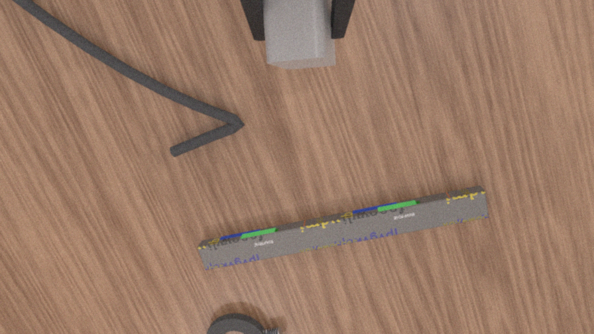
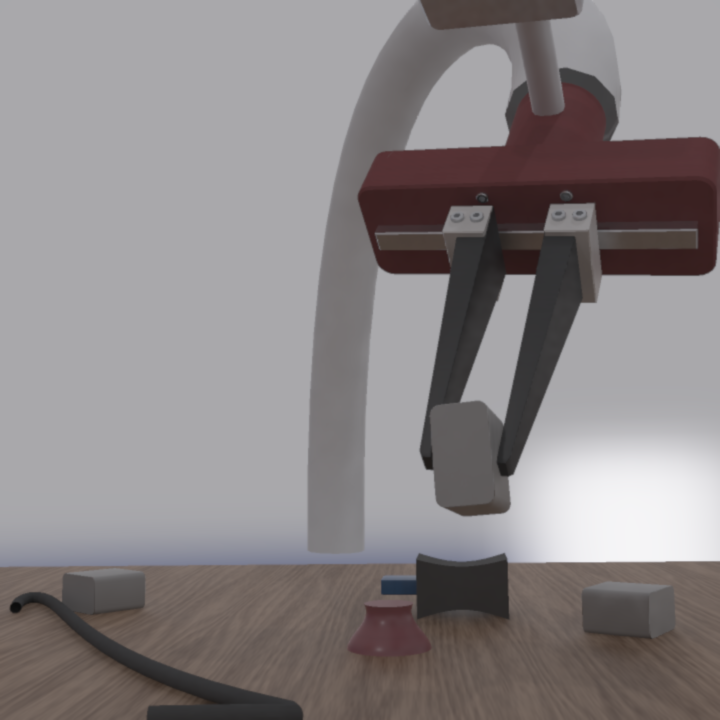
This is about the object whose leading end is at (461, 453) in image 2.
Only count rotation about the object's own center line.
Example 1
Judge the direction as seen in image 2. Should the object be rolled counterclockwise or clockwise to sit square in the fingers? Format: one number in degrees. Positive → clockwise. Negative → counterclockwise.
11
